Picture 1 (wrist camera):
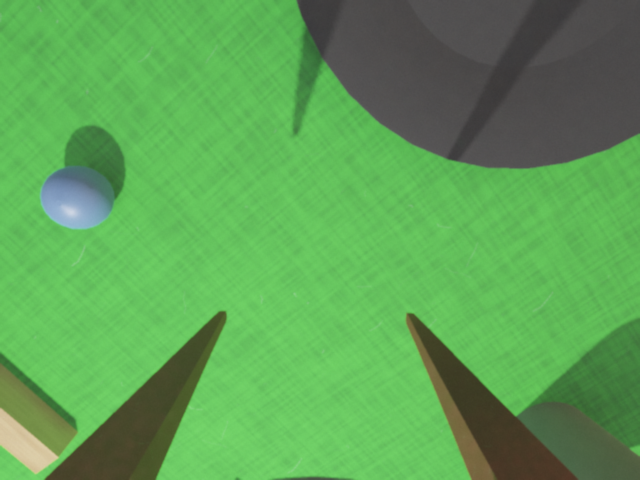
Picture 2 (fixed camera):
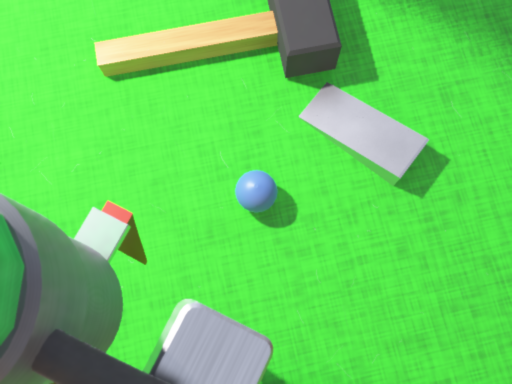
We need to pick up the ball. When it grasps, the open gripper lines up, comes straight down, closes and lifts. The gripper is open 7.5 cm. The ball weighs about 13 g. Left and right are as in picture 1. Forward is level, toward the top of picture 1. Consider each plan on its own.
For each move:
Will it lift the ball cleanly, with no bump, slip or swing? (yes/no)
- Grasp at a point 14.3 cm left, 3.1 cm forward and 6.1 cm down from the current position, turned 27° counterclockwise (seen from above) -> yes
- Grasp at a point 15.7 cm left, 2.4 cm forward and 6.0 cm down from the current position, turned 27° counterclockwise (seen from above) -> no
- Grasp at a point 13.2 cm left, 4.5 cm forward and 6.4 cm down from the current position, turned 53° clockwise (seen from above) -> yes
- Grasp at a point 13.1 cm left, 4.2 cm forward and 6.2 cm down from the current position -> yes
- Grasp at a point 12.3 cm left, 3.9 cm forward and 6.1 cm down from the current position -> yes
